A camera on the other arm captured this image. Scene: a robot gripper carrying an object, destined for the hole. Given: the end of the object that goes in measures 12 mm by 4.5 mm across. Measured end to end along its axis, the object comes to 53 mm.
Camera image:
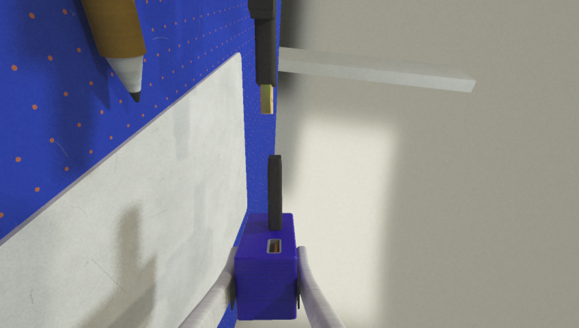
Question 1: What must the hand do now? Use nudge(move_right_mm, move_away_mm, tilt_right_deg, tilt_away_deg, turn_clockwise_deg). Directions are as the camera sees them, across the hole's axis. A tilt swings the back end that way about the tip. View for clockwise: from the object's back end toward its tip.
nudge(2.4, 0.8, 0, -1, -2)
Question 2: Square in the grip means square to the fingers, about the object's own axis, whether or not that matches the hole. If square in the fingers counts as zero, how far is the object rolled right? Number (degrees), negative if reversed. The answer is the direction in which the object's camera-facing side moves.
-2.3
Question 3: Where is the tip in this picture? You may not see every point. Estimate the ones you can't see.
(267, 113)
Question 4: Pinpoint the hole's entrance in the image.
(274, 245)
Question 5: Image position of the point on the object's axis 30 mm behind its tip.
(266, 40)
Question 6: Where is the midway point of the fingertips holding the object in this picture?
(263, 25)
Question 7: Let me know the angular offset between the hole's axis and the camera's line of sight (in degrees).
61.9°
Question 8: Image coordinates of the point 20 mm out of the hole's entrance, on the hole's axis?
(273, 207)
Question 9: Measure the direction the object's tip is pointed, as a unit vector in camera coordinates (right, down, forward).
[0.00, 0.98, 0.19]
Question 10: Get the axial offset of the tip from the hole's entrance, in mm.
64.0 mm
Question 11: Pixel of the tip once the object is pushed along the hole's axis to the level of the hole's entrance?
(269, 246)
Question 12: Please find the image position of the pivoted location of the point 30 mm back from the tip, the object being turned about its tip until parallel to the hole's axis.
(265, 40)
